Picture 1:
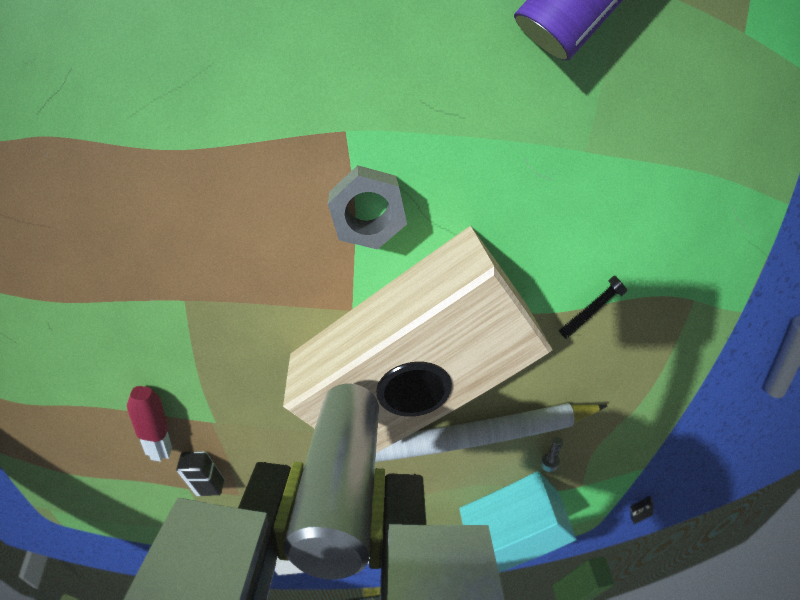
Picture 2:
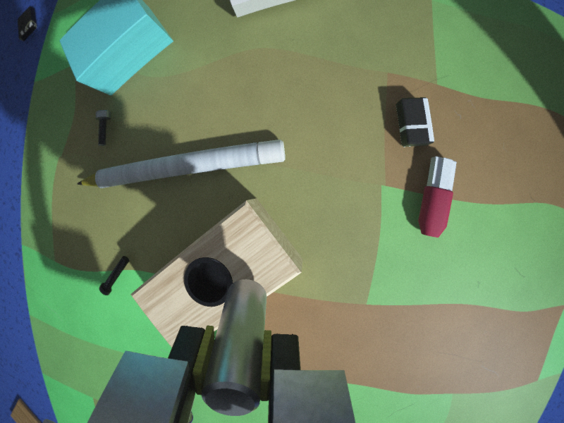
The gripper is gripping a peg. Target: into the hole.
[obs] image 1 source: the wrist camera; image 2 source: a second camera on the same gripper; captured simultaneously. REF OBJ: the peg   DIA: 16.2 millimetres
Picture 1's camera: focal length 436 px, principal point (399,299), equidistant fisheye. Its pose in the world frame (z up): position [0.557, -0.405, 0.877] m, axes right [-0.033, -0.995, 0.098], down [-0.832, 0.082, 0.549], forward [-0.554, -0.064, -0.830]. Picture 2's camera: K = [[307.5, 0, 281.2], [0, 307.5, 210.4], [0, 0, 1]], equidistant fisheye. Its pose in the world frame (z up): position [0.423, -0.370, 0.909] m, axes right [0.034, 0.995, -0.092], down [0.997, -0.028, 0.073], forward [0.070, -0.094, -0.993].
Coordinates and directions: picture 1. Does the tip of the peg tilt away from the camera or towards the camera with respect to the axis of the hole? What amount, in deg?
15° away

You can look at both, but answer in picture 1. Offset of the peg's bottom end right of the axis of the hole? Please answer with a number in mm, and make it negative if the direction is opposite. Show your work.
Tip at (350,405), hole at (414,392)
Gap along the axis ≈ 5.6 mm
Pushed straight in, it lands at (350,391)
Its miss has a component of 64.1 px left
Scale that way ≈ 3.38 px/mm
Offset = 64.1 / 3.38 = 19.0 mm
Answer: -19.0

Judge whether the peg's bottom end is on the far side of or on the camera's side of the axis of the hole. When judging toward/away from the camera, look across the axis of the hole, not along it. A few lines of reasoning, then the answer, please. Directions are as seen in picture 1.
Picture 1: tip at (350,405), hole at (414,392)
Picture 2: tip at (247,294), hole at (207,283)
Let g be the gap along the axis, d the offset away from picture 1's camera, and s the offset to the right in picture 1
s ≈ -18.9 mm
In picture 1 it looks 0.8 mm out along the axis: 0.72 g + 0.69 d + 0.07 s = 0.8
In picture 2 it looks -8.9 mm out along the axis: 0.44 g - 0.58 d + 0.68 s = -8.9
Solving: g = 5.5 mm, d = -2.7 mm
Answer: Camera's side

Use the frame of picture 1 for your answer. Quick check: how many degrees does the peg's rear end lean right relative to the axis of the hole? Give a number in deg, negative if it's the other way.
-5

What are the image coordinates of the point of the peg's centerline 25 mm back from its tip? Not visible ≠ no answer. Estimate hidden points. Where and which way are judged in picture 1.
(341,461)

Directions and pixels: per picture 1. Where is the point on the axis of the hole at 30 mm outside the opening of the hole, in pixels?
(429,475)

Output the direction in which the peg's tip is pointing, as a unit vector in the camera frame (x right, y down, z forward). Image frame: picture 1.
[0.00, -0.32, 0.95]

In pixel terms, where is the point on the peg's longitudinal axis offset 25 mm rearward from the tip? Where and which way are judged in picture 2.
(240,334)

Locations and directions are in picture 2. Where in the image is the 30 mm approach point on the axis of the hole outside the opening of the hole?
(180,307)

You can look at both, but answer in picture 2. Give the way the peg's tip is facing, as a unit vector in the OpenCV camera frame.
[0.00, -0.32, 0.95]

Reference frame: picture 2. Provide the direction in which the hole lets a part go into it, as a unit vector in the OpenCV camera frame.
[0.09, -0.07, 0.99]

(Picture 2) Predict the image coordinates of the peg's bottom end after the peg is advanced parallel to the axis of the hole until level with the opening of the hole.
(249,289)
